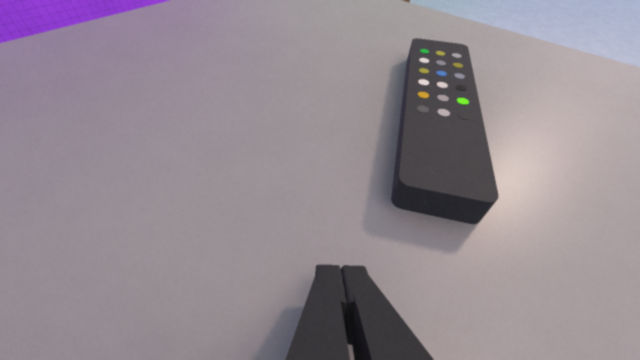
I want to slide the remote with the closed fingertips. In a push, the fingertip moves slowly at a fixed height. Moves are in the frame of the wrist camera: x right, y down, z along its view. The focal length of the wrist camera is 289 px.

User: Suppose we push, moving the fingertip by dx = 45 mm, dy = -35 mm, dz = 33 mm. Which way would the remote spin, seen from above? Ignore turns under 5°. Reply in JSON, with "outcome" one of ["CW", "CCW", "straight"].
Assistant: {"outcome": "straight"}

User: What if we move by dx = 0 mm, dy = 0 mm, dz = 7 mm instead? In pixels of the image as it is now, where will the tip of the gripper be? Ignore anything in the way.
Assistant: (338, 276)
